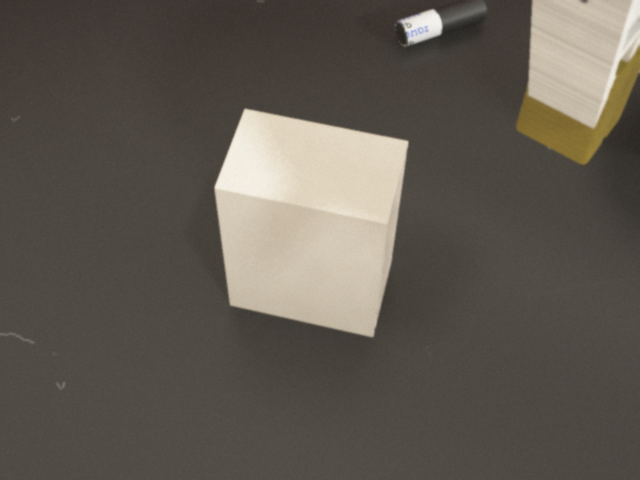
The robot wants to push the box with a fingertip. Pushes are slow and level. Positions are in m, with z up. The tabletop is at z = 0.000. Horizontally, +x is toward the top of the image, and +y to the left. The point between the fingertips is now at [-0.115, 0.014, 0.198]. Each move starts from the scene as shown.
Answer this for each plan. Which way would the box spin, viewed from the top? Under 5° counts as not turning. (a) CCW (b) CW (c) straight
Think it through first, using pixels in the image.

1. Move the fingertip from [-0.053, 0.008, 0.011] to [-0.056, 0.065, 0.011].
Center of mass: [312, 229]
Path: [463, 288] to [338, 293]
Looking along the push, its line passes 0.012 m left of the center of mass.
Pushing on the left turns it clockwise.
Answer: b

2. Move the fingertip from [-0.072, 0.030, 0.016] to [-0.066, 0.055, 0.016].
Center of mass: [312, 229]
Path: [419, 321] to [361, 308]
Looking along the push, its line passes 0.016 m left of the center of mass.
Pushing on the left turns it clockwise.
Answer: b
